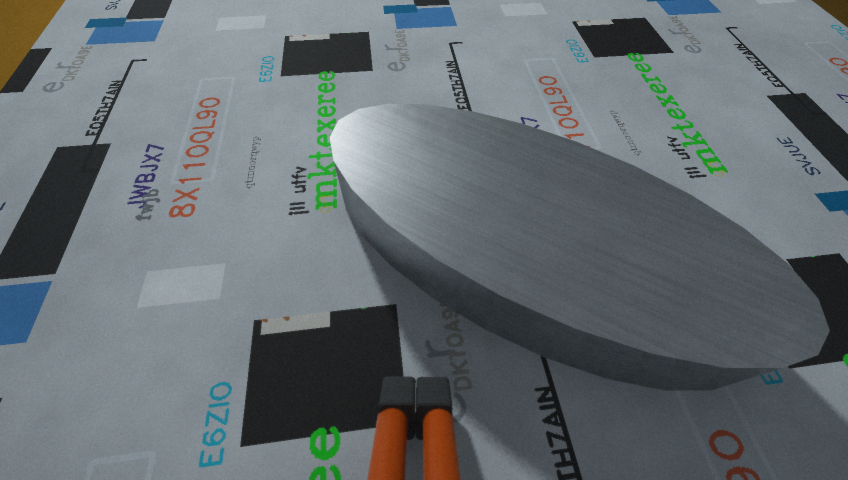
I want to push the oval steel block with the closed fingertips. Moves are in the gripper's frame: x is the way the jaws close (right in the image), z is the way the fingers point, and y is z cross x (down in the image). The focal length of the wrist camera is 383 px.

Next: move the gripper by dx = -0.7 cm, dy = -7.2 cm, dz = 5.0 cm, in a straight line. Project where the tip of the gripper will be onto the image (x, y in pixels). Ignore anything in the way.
[403, 172]

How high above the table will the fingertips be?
1.9 cm

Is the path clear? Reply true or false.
false

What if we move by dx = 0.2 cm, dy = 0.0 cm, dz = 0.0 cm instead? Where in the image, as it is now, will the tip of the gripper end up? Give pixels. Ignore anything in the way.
[420, 393]

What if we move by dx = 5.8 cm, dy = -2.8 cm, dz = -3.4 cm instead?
[654, 374]
